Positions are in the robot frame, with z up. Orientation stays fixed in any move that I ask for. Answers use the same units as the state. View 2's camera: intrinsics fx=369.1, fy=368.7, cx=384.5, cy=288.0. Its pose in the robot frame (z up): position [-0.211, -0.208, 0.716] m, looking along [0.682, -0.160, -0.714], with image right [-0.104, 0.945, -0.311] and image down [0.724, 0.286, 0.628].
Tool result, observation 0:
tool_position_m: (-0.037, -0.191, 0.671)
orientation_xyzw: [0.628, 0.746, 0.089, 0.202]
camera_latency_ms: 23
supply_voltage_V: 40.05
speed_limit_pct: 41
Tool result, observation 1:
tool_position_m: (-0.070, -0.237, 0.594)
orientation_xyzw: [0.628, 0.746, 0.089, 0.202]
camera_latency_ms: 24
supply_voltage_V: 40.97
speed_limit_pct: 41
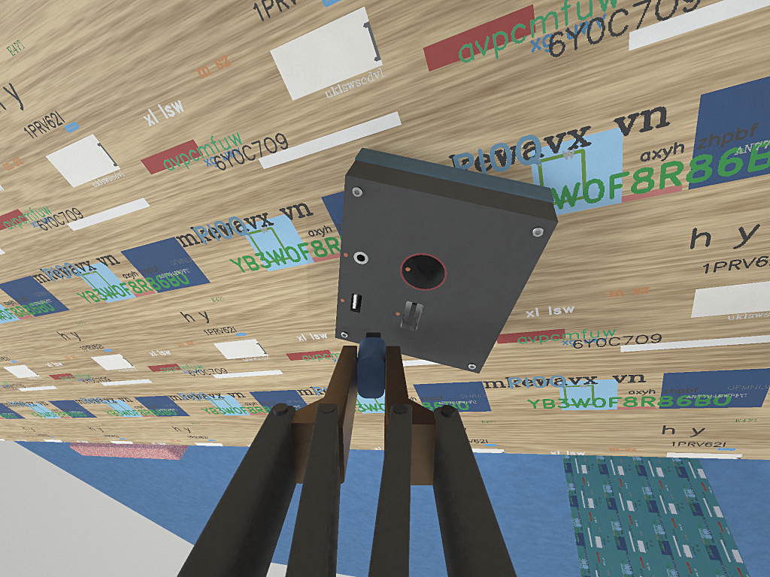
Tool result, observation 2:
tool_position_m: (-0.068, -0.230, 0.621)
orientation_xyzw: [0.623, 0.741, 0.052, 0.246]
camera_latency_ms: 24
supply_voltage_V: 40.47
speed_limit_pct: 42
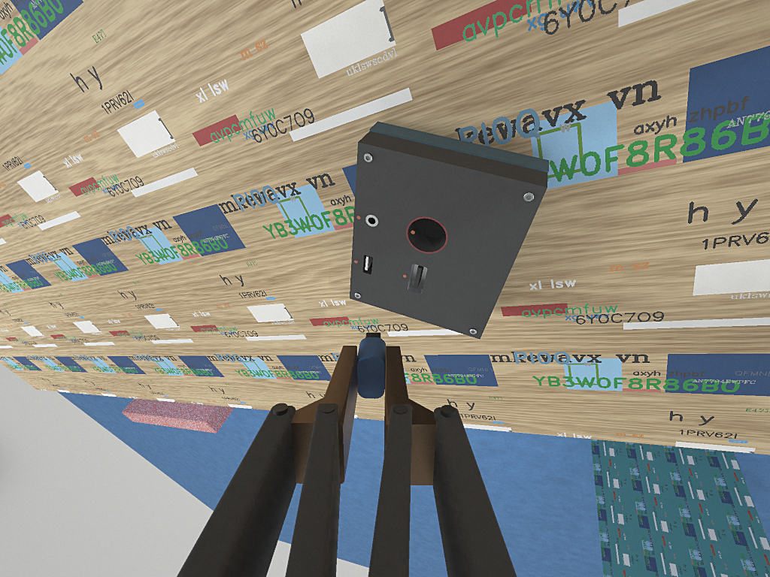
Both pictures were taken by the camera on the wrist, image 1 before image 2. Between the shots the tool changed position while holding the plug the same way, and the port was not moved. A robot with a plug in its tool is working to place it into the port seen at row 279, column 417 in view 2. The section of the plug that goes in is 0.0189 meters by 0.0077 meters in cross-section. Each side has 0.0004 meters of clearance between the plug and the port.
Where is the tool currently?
(-0.068, -0.230, 0.621)
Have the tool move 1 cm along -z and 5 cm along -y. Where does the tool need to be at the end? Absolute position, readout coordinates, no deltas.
(-0.068, -0.280, 0.611)
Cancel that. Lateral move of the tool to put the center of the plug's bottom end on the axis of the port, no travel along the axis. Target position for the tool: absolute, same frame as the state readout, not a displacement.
(-0.089, -0.220, 0.621)
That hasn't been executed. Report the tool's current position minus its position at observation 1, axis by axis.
(0.002, 0.007, 0.027)
